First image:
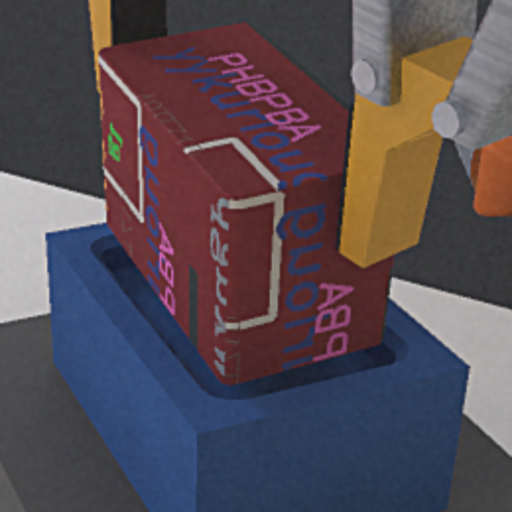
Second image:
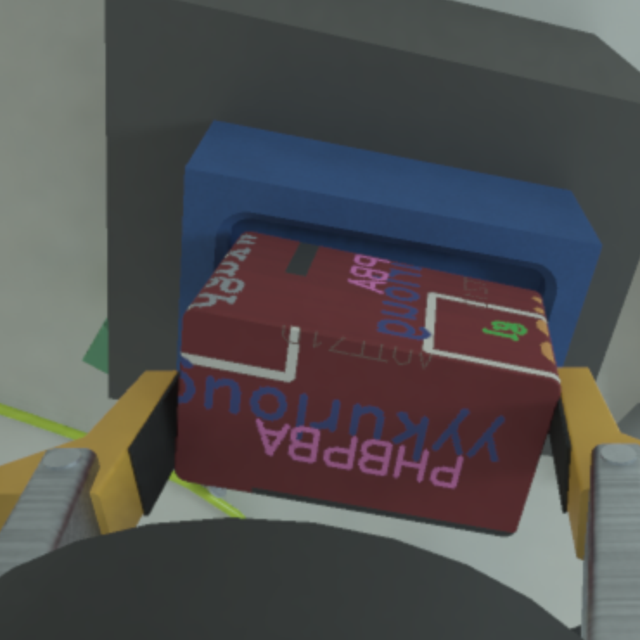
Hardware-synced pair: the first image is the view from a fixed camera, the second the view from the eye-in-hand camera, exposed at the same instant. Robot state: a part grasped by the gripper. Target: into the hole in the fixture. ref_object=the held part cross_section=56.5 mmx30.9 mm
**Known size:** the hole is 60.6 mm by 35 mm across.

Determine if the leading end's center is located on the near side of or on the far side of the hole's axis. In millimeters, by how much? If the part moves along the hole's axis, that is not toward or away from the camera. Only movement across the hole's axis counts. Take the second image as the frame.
near side, 0.6 mm

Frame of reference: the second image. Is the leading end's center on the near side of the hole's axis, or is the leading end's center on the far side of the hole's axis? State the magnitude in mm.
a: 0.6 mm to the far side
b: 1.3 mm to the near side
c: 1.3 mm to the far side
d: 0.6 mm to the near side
d

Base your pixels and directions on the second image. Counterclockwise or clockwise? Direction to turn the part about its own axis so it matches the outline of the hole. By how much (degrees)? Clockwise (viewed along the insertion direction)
0°

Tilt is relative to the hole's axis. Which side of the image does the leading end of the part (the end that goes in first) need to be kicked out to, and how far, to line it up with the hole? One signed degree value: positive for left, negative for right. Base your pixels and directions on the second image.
5°

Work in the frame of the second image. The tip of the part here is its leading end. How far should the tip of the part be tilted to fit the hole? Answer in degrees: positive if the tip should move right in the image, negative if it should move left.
-5°

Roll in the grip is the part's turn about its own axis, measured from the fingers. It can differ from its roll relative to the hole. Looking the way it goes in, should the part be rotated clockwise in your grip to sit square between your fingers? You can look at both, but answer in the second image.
No

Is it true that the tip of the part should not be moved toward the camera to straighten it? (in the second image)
No

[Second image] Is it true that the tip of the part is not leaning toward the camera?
Yes
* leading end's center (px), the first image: x=236, y=277
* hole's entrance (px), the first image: x=238, y=293
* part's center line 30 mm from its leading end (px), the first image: x=240, y=129
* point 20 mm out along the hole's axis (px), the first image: x=242, y=194
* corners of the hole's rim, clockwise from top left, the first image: x=93, y=242, x=251, y=213, x=407, y=353, x=221, y=398
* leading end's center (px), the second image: x=381, y=336
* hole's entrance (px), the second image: x=380, y=330
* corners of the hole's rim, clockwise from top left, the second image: x=228, y=218, x=552, y=275, x=507, y=424, x=216, y=384
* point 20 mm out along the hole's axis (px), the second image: x=381, y=384
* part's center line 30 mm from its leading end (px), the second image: x=366, y=415
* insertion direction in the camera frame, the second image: [-0.09, -0.56, 0.83]
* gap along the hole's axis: 3.5 mm
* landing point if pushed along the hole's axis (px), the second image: x=381, y=328
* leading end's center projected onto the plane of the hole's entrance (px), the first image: x=235, y=294
